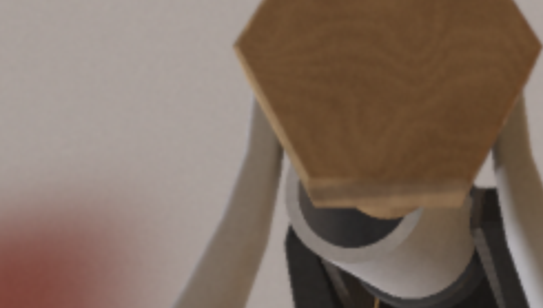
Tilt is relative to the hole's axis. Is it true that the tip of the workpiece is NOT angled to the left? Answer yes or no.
no
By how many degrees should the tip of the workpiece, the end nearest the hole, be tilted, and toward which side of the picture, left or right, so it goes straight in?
16.4° to the right
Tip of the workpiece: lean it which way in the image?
Right
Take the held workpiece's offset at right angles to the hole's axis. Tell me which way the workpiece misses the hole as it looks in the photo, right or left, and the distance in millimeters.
Right, 6.3 millimeters
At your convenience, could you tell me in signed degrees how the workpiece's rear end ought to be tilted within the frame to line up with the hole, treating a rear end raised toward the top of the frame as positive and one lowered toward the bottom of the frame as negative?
+4.6°
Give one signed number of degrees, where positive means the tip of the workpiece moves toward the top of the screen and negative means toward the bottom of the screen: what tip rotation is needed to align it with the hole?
-4.6
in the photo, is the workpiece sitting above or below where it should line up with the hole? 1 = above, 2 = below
1
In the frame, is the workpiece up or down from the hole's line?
It's up from the line in the frame.
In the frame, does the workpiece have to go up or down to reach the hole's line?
It has to go down in the frame.
